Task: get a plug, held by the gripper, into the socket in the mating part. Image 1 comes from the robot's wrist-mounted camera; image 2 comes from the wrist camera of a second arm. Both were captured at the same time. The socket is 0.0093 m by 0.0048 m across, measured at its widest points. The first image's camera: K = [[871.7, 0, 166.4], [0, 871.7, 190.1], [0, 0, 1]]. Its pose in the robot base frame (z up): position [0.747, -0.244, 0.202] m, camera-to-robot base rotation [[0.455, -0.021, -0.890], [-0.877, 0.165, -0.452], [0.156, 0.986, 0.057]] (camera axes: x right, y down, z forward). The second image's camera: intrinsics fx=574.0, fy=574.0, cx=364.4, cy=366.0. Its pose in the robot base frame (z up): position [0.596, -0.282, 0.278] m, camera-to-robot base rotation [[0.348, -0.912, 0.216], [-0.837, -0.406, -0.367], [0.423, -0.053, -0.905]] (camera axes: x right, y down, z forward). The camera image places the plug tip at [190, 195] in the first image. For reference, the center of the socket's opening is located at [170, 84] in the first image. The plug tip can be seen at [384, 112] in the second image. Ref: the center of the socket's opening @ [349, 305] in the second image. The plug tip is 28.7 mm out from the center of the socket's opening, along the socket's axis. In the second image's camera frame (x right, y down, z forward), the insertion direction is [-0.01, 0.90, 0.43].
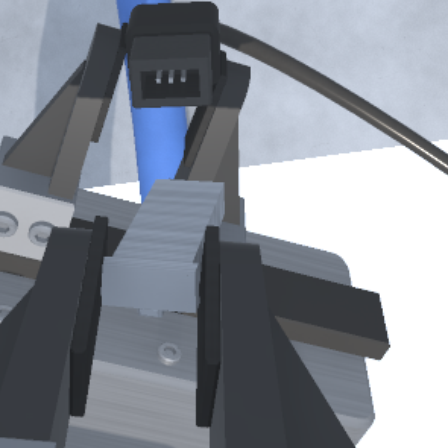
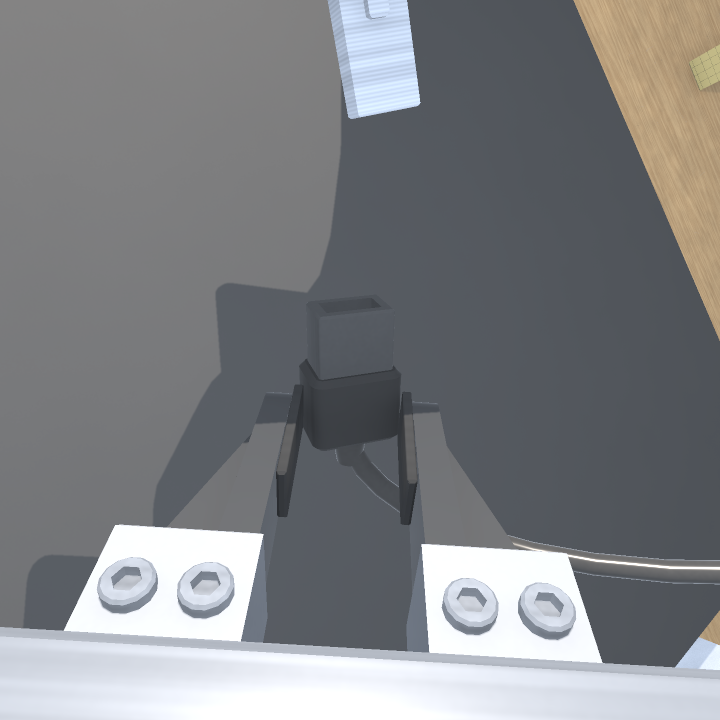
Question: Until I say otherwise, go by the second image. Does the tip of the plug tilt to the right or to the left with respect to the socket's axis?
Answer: right
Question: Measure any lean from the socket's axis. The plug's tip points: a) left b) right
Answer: b
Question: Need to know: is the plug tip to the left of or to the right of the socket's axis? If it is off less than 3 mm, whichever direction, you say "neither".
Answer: right
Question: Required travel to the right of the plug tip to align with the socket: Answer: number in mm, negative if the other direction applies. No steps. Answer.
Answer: -4.7
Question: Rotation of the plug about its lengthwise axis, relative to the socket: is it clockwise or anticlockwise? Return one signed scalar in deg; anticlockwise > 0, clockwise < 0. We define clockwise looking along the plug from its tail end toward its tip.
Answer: 0
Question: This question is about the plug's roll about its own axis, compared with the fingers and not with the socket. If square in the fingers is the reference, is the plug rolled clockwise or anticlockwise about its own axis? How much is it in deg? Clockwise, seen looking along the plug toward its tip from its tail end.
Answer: anticlockwise, 7°
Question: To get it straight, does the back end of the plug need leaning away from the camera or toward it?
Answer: Toward the camera
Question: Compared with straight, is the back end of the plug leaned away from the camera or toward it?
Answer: Away from the camera
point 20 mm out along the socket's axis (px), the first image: [164, 142]
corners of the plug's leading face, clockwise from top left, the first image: [156, 177], [224, 181], [224, 212], [158, 208]
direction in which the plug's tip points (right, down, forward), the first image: [0.22, -0.41, 0.88]
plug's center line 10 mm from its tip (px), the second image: [371, 30]
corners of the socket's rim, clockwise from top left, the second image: [318, 303], [371, 297], [381, 306], [326, 313]
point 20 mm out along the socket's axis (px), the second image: [350, 176]
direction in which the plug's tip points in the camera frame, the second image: [0.18, 0.90, 0.39]
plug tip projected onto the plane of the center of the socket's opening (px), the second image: [378, 309]
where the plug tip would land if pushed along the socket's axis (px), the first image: [194, 103]
